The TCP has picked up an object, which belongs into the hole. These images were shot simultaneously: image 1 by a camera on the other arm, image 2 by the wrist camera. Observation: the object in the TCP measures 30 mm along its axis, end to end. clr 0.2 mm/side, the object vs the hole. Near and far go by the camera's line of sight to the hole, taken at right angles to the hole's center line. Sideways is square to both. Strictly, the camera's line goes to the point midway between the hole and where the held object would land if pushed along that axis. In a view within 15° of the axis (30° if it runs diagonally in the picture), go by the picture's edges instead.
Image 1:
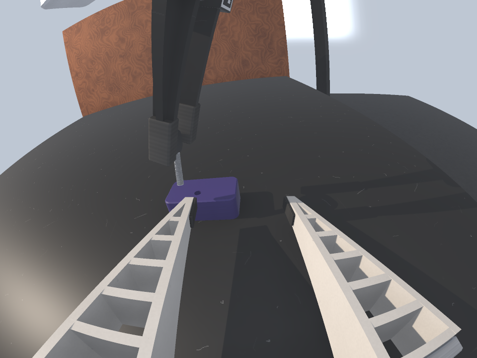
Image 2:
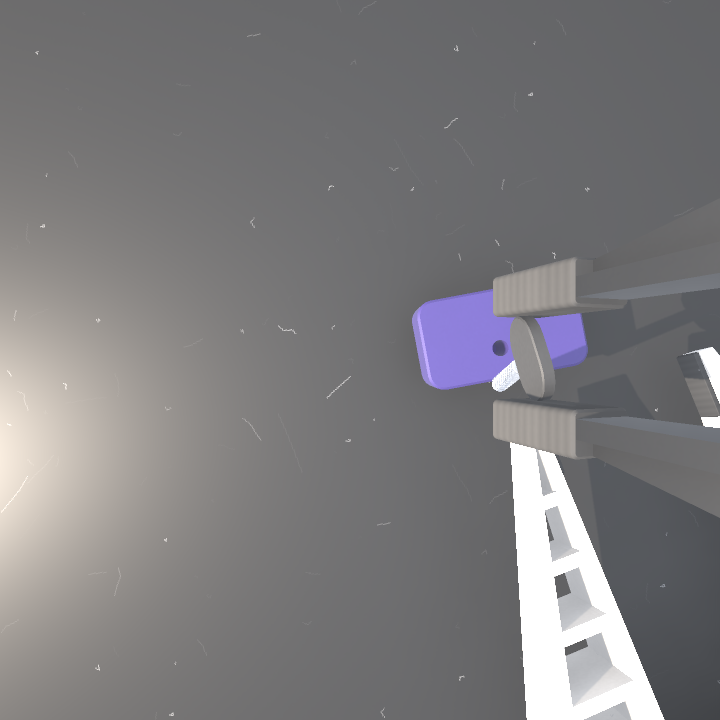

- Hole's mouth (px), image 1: (197, 192)
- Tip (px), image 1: (180, 184)
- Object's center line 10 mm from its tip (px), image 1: (178, 167)
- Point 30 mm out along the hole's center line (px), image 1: (185, 148)
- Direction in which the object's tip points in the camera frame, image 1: [0.06, 0.95, 0.30]
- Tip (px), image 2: (499, 384)
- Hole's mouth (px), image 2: (500, 348)
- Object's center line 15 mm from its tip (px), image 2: (517, 368)
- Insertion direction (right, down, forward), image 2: [0.01, 0.00, 1.00]
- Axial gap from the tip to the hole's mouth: 12 mm
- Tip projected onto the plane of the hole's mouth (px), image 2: (486, 381)
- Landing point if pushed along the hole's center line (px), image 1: (186, 201)
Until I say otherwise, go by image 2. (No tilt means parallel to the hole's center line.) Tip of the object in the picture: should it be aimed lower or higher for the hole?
higher
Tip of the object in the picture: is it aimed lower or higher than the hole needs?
lower
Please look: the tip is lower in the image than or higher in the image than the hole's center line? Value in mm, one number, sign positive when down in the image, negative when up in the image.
9
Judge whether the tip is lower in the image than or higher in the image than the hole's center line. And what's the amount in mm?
9 mm lower
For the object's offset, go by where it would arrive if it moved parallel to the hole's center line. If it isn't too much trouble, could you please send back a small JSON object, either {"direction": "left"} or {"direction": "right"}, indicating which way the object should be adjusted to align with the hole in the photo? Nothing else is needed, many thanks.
{"direction": "right"}
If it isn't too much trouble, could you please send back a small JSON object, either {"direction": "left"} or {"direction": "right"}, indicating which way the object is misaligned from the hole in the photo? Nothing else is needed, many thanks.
{"direction": "left"}
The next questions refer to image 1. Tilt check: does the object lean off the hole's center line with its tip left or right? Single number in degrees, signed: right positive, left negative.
-9
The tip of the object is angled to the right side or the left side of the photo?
It is angled to the left side.
